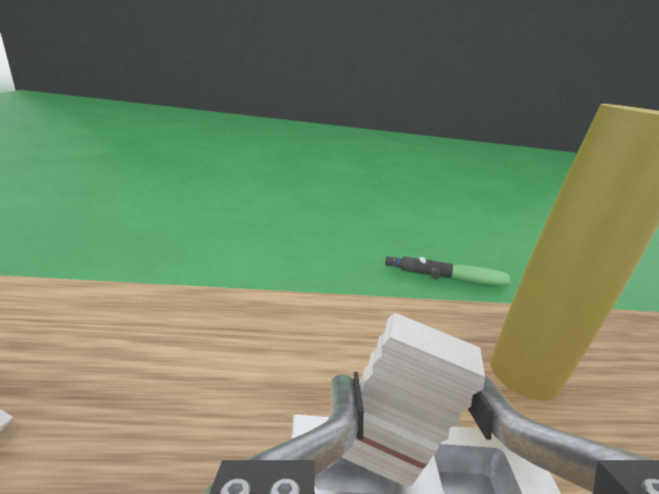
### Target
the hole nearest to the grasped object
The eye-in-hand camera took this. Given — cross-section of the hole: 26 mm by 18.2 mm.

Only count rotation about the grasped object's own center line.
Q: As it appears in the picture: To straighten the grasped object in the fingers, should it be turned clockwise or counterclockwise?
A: Counterclockwise
